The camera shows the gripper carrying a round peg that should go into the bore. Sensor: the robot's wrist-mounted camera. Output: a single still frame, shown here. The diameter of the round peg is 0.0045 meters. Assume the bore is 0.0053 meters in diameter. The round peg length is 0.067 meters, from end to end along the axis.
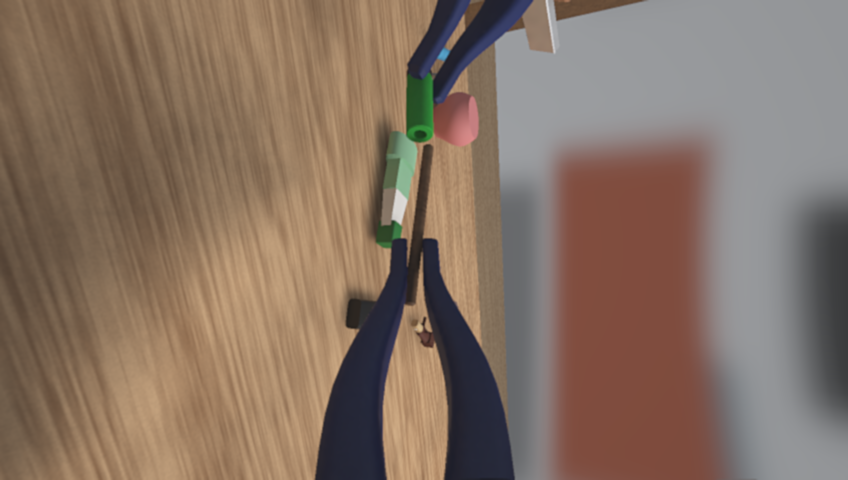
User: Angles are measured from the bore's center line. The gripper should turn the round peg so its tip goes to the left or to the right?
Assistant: So the tip goes to the left.
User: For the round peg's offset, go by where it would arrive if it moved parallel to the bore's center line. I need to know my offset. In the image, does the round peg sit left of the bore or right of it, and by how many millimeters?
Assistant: Right of it, 4 mm
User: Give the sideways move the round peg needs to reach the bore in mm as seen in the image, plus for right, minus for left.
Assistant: -4 mm
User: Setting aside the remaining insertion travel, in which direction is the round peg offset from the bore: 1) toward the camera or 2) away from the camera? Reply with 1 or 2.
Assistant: 2
